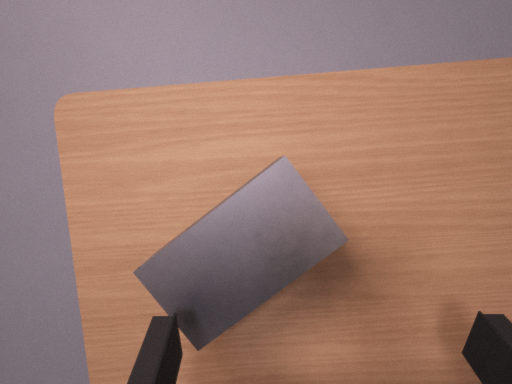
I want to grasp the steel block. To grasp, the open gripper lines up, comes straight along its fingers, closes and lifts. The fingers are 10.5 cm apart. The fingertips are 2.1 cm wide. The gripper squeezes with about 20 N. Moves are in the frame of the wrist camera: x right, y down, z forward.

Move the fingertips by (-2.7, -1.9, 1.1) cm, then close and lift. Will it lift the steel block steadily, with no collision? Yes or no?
No

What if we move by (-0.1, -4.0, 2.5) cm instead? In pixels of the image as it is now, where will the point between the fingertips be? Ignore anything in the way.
(308, 216)

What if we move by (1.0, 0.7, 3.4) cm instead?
(328, 315)

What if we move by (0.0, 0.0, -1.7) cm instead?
(336, 358)

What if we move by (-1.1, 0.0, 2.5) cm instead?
(286, 307)

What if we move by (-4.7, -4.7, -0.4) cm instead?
(193, 203)

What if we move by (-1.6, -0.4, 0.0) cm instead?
(279, 321)

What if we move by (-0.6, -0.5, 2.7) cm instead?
(298, 293)
